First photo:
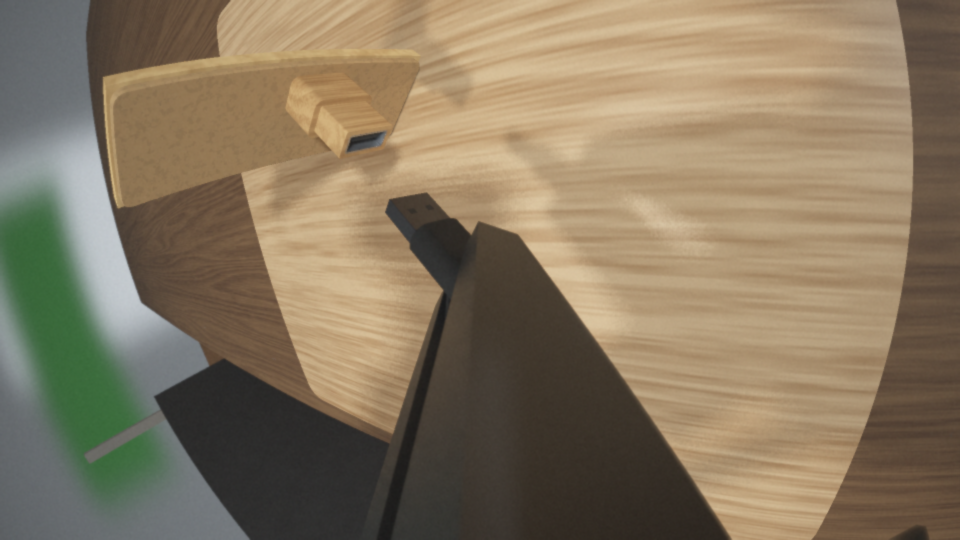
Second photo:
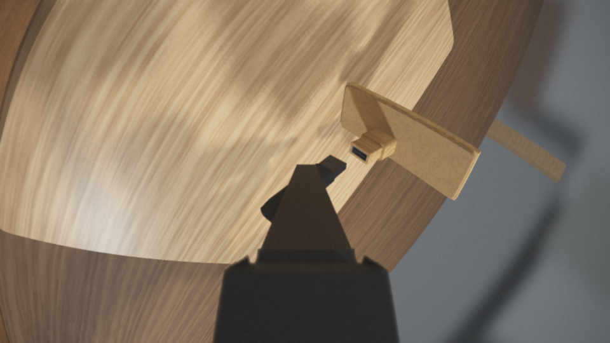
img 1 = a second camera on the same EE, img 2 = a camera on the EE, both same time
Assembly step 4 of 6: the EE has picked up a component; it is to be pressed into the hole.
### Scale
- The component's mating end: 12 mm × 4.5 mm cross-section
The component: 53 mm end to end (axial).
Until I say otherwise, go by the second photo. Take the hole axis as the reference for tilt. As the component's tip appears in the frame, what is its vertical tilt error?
Tip tilted up
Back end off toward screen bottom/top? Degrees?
Toward screen bottom, 9.7°
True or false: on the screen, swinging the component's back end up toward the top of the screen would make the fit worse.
False
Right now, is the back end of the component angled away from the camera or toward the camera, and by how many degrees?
Toward the camera, 2.7 degrees
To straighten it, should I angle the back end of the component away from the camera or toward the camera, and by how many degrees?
Away from the camera, 2.7 degrees
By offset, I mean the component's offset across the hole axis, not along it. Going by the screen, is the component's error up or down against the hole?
The error is up on the screen.
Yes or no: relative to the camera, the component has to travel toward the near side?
No
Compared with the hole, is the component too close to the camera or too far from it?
Too close
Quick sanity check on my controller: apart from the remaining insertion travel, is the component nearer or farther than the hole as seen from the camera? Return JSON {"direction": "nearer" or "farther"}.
{"direction": "nearer"}
